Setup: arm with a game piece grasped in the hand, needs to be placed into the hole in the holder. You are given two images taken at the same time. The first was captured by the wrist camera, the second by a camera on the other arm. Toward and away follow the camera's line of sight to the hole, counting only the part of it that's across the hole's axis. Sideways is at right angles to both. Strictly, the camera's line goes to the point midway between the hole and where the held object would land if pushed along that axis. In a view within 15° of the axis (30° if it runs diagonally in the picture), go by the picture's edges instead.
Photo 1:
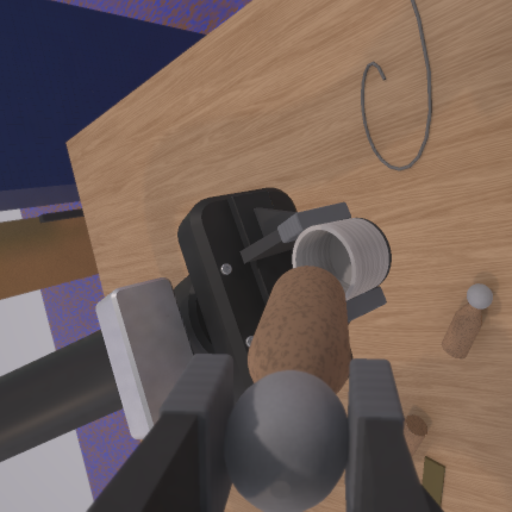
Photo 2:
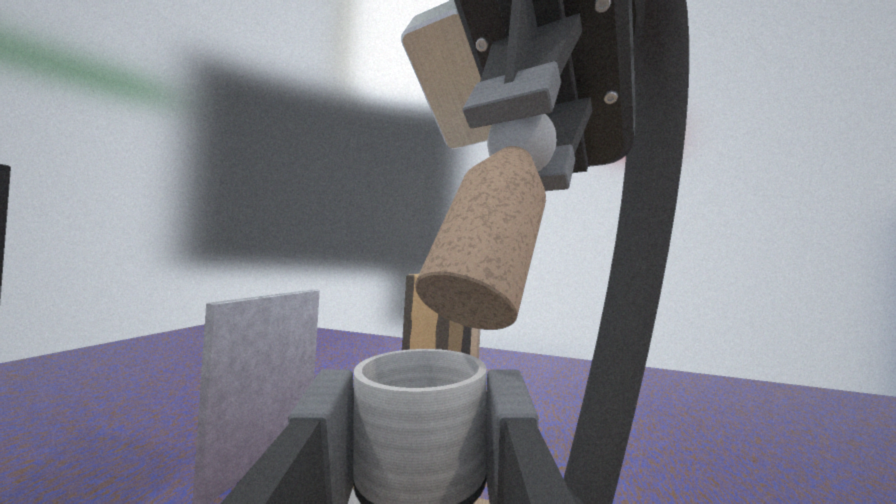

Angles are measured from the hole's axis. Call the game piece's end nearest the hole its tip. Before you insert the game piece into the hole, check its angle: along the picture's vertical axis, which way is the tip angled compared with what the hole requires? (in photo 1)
Up
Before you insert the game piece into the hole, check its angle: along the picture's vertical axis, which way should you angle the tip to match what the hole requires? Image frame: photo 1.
Down
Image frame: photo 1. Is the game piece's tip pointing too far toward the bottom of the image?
No
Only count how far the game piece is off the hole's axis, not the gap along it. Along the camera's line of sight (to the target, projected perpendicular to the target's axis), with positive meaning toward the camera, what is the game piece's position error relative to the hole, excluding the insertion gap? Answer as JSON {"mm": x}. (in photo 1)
{"mm": 1.3}
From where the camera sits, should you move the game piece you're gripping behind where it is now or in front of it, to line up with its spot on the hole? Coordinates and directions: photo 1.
Behind
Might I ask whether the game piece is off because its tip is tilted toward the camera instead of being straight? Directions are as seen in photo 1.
No
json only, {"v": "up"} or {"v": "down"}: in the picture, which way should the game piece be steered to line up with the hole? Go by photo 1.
{"v": "up"}
